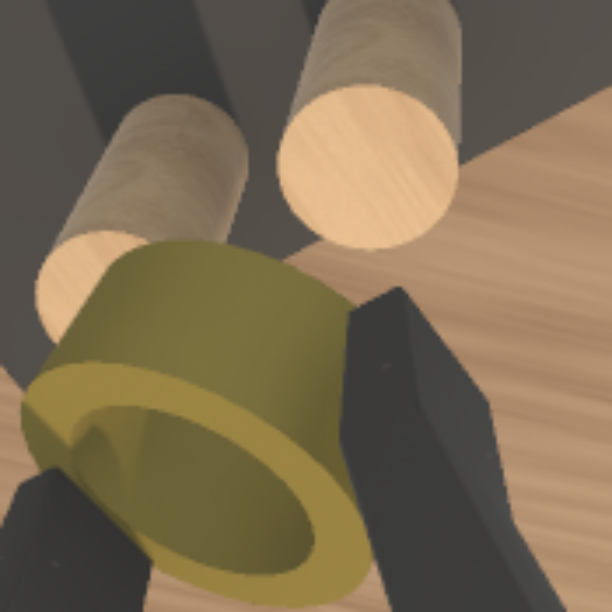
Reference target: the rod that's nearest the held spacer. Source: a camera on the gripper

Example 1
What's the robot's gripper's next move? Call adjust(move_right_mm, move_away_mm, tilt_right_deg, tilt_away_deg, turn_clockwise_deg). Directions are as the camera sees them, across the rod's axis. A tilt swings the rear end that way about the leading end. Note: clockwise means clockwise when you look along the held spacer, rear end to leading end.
adjust(8.4, -7.1, 13, -21, 0)

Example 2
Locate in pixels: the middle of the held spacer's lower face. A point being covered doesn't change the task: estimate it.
x=257, y=371

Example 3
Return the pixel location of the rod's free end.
x=367, y=169

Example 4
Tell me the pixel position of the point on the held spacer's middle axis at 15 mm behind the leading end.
x=202, y=472

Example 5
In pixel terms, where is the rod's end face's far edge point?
x=350, y=247

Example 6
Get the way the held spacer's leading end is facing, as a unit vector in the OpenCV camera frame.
[0.33, -0.65, 0.68]

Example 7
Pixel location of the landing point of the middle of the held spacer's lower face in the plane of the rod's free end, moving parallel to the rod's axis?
x=298, y=202

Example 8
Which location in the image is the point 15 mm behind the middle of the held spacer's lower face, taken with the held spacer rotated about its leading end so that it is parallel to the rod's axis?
x=238, y=448
